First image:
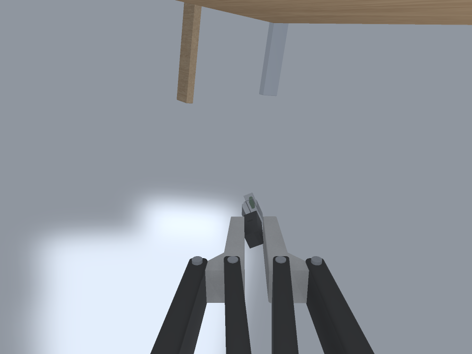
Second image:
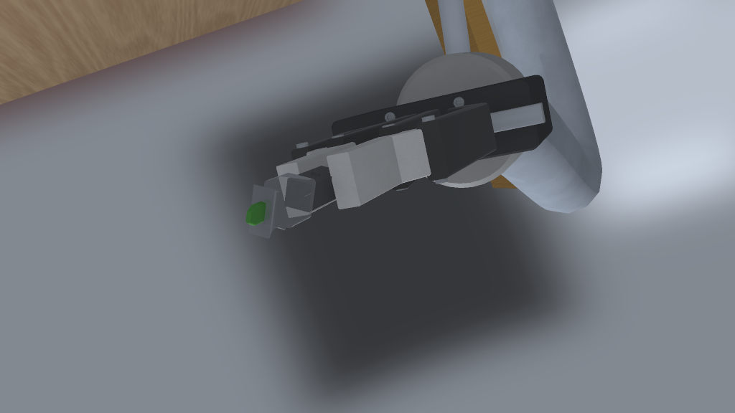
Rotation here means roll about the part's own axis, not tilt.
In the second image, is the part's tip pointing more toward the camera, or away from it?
toward
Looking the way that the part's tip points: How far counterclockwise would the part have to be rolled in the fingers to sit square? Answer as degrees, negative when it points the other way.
-22.8
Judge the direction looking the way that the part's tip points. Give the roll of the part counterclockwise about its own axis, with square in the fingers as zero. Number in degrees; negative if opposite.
22.8
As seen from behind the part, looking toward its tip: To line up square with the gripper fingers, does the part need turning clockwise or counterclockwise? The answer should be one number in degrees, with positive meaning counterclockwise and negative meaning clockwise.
-22.8
